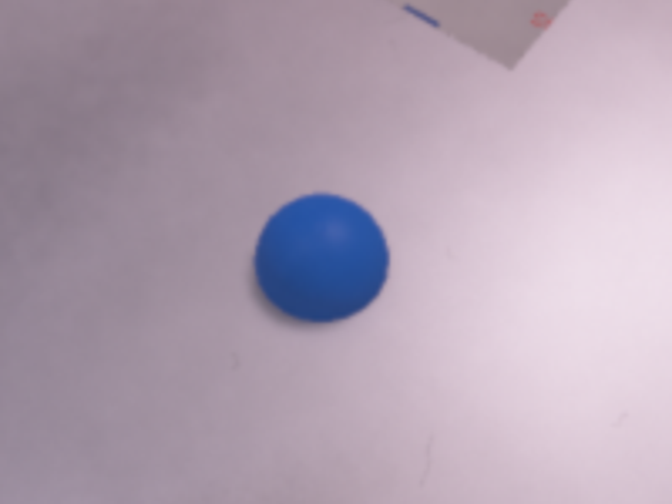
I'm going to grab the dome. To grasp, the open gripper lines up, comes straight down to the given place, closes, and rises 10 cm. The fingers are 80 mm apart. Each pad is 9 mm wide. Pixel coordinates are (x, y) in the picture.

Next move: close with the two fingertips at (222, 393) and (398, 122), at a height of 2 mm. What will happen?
It's held firmly, and lifts cleanly.
